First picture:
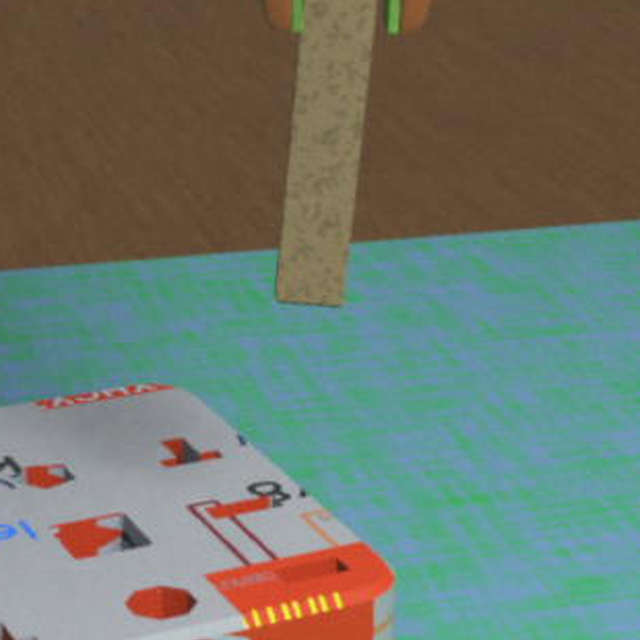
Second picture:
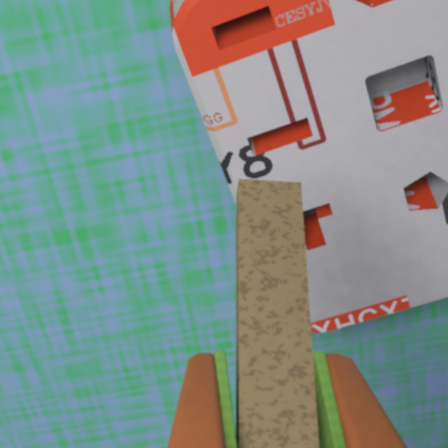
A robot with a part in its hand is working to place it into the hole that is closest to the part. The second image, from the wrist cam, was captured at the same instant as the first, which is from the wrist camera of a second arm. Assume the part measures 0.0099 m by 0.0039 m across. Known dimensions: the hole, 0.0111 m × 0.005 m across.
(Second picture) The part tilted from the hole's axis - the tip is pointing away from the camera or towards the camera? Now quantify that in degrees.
Towards, 1°
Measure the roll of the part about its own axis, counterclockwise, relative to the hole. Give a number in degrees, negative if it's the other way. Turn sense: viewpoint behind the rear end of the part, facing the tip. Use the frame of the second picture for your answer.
-23
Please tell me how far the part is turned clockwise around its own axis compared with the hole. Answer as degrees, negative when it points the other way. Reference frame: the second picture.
+23
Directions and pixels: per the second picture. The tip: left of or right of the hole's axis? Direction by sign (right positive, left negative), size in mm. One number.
-1.6
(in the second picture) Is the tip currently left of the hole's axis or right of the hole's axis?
Left
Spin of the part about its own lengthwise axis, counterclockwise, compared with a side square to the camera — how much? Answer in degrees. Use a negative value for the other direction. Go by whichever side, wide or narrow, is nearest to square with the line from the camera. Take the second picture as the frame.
-8
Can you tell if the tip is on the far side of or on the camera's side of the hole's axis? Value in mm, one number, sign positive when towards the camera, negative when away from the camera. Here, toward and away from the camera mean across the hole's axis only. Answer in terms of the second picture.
-7.0
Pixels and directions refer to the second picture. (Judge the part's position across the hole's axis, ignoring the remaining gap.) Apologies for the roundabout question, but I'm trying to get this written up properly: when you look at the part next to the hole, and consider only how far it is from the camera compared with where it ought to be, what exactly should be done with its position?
Move it closer to the camera
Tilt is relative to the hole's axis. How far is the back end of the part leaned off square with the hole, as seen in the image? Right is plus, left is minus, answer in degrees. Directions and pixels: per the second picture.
-6°
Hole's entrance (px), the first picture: (311, 570)
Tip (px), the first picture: (308, 302)
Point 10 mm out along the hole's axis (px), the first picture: (312, 511)
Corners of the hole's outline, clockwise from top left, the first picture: (272, 570), (336, 556), (351, 570), (286, 583)
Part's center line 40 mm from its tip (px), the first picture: (337, 20)
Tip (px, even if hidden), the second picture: (268, 188)
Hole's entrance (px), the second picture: (243, 28)
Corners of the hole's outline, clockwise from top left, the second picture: (211, 27), (268, 5), (276, 29), (219, 50)
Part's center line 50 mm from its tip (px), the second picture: (276, 429)
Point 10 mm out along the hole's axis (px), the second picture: (249, 54)
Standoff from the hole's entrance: 40.5 mm
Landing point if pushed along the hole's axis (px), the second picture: (242, 64)
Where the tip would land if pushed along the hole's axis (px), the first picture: (306, 549)
